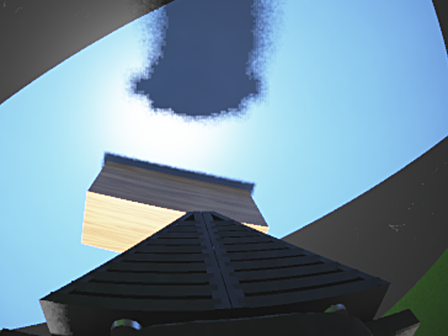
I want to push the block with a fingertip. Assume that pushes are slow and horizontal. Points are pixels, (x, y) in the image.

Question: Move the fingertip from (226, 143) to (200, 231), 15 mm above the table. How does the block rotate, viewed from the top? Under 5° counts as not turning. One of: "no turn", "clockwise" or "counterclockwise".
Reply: clockwise

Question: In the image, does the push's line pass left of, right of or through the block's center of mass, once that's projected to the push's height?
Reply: Right of it

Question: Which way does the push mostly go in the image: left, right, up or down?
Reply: down
